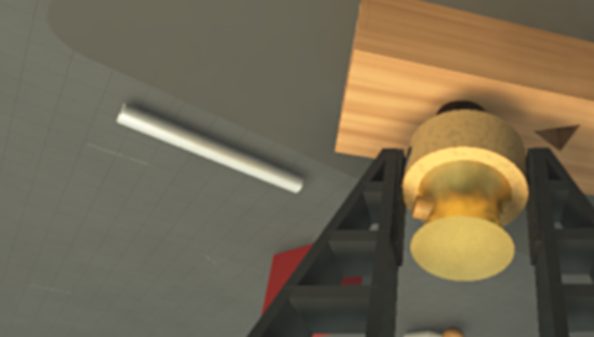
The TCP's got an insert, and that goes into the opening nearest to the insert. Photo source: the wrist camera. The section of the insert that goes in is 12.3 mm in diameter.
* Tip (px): (468, 121)
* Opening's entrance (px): (461, 117)
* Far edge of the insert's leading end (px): (468, 137)
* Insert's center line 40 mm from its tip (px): (463, 235)
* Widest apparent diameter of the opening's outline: 51 px
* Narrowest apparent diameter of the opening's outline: 33 px
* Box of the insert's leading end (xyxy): [447, 104, 489, 137]
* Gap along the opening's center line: 2 mm
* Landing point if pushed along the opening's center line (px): (468, 115)
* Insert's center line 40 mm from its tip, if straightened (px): (469, 255)
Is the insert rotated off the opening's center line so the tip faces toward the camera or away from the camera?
Away
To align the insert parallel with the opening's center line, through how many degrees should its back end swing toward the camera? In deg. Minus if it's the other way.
-12
